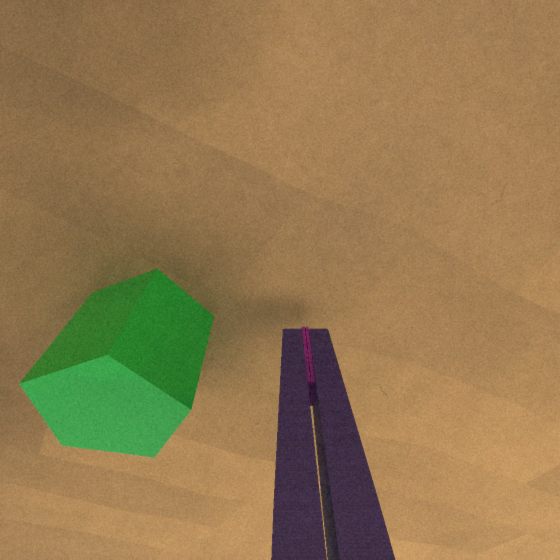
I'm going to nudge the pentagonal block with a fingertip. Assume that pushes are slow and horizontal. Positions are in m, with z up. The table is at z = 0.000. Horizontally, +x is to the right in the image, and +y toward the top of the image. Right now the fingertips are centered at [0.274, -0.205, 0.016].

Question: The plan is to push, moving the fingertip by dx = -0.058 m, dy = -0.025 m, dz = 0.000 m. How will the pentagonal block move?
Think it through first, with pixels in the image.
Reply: The push goes from [304, 337] to [155, 386].
In the image, it goes mostly left.
The center of mass is at [134, 359]. Projected to the push's height, it's at [140, 347].
The push's line passes below the center of mass.
Pushing left, below the center of mass, turns it clockwise.
Answer: It slides, and turns clockwise by about 25° (seen from above).
